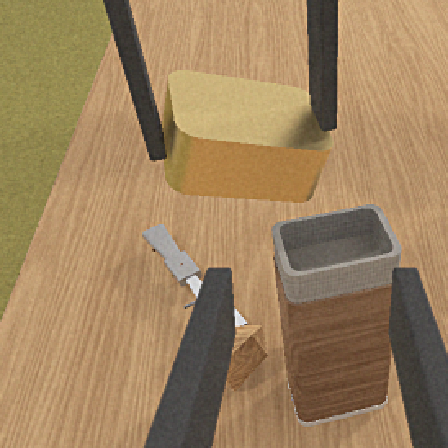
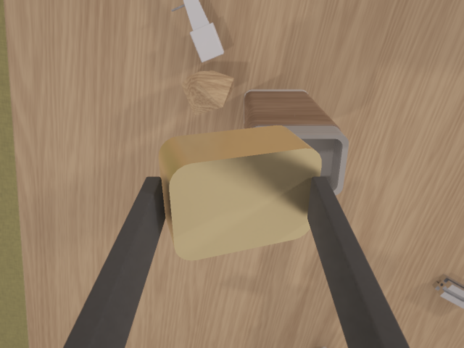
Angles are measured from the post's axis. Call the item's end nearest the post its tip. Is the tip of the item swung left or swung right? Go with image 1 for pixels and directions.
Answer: It's swung left.
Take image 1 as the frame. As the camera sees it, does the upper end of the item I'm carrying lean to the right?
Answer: Yes
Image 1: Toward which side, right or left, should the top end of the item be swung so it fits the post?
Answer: left
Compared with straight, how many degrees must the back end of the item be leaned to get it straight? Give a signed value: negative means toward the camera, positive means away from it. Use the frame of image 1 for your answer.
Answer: +2°
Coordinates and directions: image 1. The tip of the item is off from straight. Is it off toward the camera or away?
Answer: away
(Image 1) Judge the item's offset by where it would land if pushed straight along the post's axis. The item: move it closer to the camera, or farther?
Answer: Closer
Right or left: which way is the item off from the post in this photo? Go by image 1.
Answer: It's off to the left.
